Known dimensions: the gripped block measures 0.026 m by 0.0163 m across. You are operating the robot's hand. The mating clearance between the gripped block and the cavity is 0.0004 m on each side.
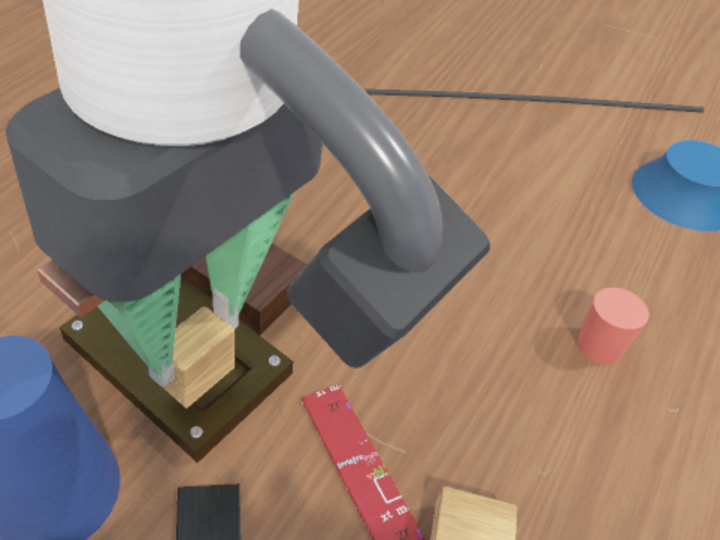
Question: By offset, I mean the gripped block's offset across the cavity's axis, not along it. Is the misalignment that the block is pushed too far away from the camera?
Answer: No
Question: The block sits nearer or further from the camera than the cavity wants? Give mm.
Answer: Nearer, 5.6 mm.
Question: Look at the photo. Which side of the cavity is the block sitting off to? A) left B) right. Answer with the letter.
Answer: A
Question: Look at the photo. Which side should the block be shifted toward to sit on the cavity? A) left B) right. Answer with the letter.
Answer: B
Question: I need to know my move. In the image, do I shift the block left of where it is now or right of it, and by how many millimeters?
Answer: Right of it, 6.1 mm
